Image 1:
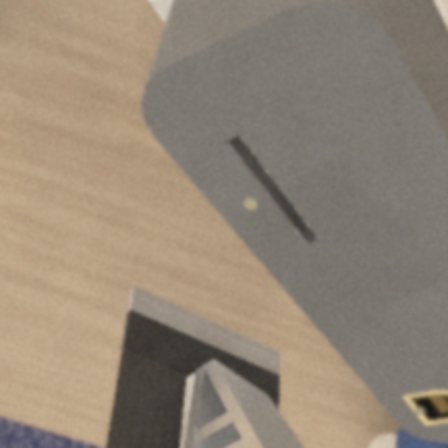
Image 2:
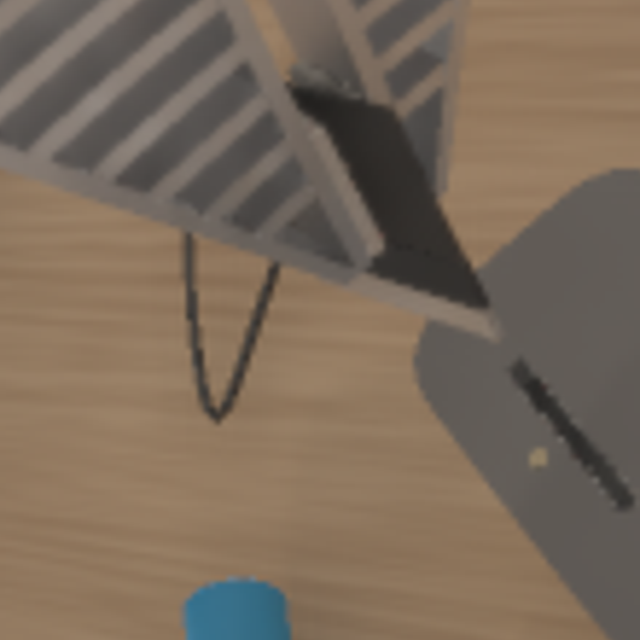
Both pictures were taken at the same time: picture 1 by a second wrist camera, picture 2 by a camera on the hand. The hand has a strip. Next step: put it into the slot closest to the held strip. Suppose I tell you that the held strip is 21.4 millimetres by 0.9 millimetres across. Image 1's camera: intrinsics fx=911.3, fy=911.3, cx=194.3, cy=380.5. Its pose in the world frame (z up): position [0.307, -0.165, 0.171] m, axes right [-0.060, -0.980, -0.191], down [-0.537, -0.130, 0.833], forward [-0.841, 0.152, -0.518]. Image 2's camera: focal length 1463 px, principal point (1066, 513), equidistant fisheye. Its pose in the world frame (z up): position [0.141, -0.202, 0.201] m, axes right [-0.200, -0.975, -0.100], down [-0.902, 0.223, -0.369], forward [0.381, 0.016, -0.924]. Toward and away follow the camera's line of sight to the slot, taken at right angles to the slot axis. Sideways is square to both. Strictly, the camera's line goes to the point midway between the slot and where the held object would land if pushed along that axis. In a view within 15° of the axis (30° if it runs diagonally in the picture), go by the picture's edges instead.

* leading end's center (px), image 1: (207, 321)
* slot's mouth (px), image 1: (275, 194)
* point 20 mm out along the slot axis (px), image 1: (252, 306)
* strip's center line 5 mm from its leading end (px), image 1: (205, 351)
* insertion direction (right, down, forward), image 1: [0.19, -0.83, 0.52]
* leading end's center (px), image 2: (408, 306)
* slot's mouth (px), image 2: (569, 432)
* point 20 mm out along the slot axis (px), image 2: (482, 338)
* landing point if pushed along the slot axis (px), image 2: (523, 425)
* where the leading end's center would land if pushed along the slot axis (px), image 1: (240, 180)
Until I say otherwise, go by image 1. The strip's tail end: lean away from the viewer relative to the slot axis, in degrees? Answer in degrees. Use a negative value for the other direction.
-8
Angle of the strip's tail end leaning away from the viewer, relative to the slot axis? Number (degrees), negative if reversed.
-8
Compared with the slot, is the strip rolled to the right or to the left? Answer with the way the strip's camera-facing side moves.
left
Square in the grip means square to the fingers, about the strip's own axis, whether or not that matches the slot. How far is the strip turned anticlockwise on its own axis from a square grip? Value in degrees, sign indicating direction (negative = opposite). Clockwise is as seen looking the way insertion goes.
13
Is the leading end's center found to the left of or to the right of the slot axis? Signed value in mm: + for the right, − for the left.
-5.3
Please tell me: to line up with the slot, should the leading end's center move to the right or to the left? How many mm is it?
5.3 mm right
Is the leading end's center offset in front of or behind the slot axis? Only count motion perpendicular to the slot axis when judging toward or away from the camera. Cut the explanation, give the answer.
in front
